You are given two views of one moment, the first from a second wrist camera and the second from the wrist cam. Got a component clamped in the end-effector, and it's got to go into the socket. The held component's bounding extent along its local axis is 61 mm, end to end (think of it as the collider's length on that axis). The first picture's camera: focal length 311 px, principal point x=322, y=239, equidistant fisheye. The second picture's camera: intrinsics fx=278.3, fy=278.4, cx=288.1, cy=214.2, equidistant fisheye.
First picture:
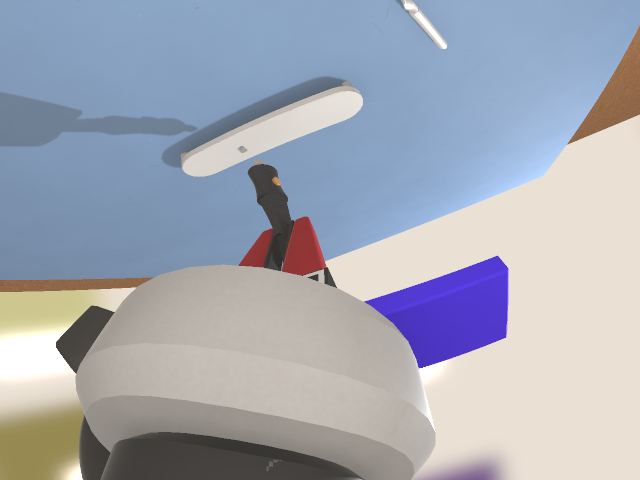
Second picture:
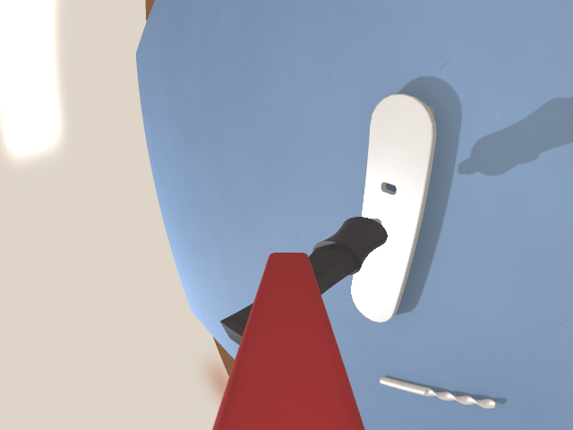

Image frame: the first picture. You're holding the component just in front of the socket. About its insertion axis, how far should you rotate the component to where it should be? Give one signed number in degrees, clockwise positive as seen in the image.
+18°
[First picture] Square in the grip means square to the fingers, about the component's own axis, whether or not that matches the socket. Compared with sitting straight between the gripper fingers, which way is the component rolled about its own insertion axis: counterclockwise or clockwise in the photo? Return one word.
counterclockwise
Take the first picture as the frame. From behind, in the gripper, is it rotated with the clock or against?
against
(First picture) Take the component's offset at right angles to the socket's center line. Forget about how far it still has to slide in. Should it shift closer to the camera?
No
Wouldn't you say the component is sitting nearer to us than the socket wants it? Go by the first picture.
Yes
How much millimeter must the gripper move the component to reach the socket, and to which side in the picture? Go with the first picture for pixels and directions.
7.1 mm to the left
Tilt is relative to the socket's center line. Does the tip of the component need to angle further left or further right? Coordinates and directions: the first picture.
Further right
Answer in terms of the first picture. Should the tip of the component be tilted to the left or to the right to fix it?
The tip should be tilted to the right.
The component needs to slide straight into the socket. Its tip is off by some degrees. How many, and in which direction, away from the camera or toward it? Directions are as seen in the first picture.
10 degrees, away from the camera.
